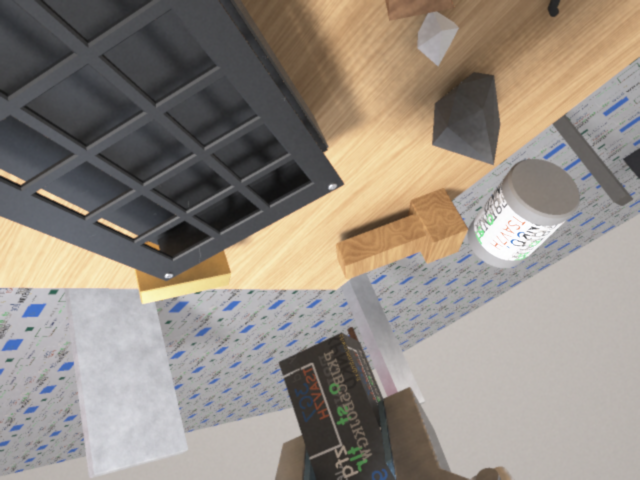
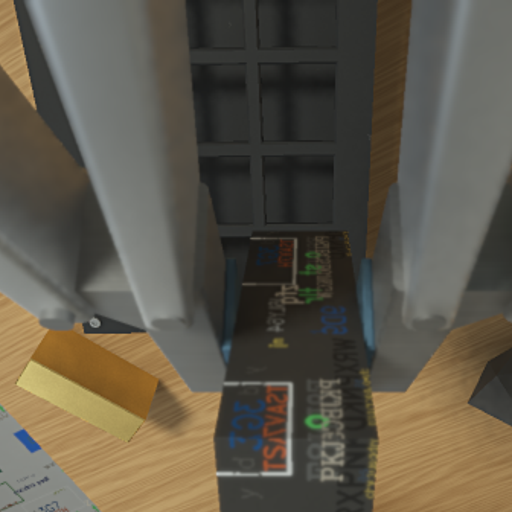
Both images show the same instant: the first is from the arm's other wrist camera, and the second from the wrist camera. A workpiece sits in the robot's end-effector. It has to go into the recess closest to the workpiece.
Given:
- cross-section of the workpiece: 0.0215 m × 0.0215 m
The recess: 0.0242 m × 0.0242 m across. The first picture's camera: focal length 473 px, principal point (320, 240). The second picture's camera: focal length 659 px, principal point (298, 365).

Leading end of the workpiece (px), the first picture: (321, 351)
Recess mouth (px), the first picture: (252, 154)
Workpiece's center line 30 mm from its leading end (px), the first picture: (357, 448)
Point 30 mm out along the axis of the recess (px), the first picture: (274, 213)
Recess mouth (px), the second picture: (299, 191)
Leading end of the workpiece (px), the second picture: (299, 274)
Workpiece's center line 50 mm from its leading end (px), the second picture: (297, 397)
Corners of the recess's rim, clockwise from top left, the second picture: (263, 157), (334, 156), (333, 224), (266, 224)
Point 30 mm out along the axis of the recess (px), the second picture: (299, 221)
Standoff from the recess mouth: 88.5 mm
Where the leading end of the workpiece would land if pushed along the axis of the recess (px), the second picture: (299, 167)
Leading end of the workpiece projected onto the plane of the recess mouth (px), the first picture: (242, 144)
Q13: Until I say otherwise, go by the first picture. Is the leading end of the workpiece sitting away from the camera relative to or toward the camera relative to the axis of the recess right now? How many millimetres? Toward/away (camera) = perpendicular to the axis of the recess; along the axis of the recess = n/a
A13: Toward, 8.2 mm
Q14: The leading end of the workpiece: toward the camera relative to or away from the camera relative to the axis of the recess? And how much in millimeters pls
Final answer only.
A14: Toward, 8.2 mm
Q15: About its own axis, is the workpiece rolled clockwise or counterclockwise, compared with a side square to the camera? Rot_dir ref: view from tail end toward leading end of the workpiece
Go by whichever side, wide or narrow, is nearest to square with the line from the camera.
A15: Counterclockwise
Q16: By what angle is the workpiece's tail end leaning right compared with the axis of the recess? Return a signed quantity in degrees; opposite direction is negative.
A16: 0
